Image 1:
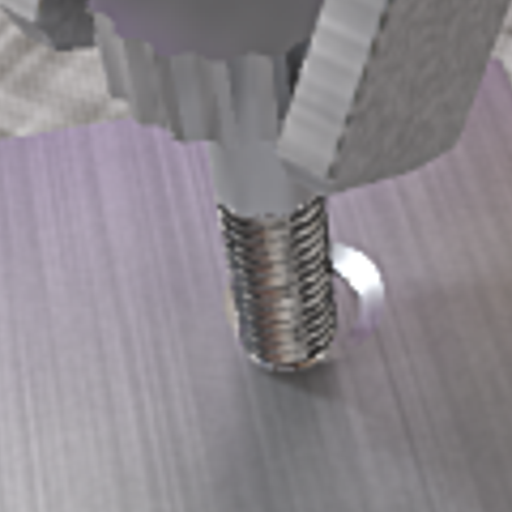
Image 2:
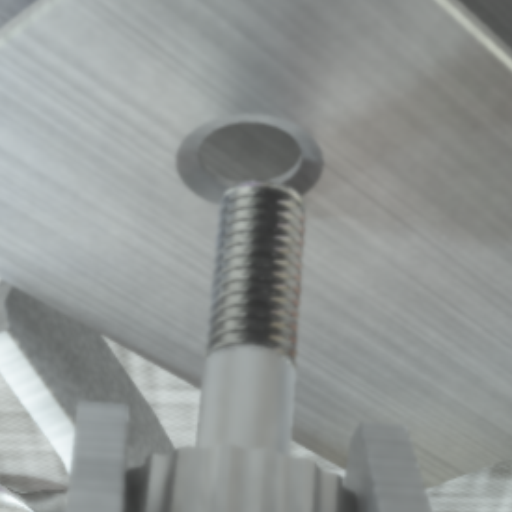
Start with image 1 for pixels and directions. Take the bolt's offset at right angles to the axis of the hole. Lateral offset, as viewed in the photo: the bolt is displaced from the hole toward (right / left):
Left

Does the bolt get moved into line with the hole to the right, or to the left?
right

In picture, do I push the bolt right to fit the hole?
Yes

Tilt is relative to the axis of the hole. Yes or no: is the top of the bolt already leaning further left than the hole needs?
yes

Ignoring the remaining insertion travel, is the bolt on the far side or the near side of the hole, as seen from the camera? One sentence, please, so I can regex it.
It is on the near side.

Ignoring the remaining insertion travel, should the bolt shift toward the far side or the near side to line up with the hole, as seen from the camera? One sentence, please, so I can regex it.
It should shift toward the far side.

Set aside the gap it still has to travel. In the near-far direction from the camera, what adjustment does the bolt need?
Move it farther from the camera.
